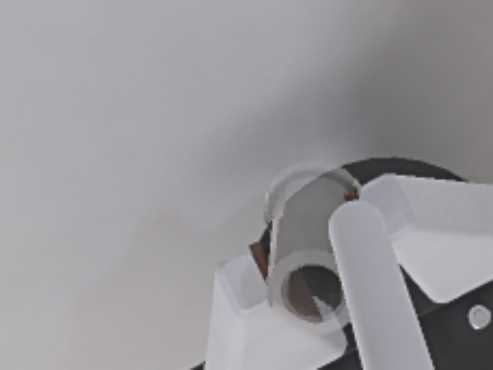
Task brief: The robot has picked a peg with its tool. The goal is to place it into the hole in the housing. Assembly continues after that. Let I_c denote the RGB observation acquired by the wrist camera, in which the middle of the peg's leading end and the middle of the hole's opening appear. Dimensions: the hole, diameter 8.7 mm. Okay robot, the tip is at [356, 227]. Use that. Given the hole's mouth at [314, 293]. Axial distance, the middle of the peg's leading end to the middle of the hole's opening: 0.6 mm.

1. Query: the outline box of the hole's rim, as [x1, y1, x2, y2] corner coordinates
[285, 267, 343, 318]

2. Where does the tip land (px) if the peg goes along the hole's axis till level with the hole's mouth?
[356, 225]

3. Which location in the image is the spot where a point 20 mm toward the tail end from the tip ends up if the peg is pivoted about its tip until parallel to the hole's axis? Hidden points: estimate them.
[358, 298]

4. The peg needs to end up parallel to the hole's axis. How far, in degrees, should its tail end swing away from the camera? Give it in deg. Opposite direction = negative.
1.0

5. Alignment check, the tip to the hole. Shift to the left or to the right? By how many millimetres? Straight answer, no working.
6.1 mm left

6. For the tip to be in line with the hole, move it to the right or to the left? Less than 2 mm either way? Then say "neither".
left

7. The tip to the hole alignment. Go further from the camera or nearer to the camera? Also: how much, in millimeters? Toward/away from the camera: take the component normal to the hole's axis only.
11.2 mm further

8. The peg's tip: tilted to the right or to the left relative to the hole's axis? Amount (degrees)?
6.9° left

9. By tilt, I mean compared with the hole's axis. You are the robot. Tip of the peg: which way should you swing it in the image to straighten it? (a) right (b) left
a
